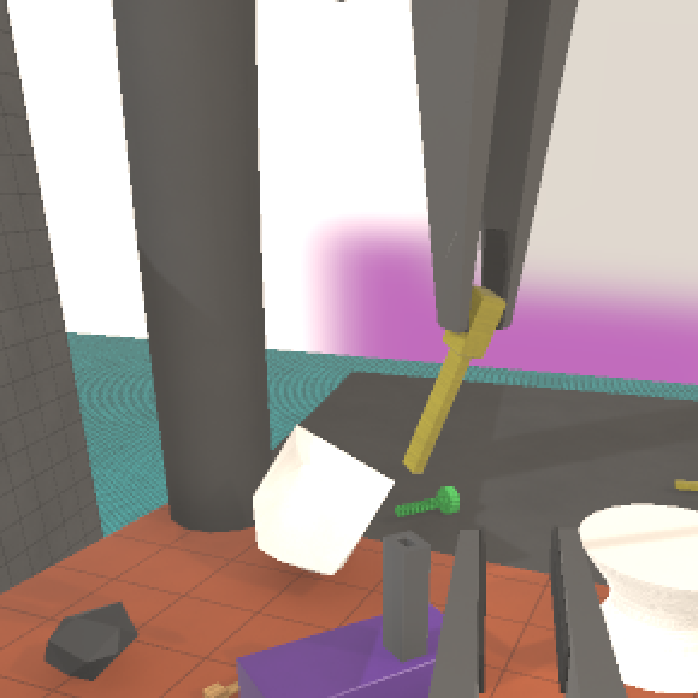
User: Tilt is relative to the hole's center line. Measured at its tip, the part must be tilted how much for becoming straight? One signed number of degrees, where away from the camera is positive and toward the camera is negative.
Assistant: -6°

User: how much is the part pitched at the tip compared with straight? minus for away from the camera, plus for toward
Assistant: -6°

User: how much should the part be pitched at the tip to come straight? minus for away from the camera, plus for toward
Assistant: +6°

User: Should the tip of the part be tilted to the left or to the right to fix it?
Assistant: The tip should be tilted to the right.

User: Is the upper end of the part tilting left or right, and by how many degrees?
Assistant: Right, 19 degrees

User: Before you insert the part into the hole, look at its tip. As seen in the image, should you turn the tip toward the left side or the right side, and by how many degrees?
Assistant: The right side, 19 degrees
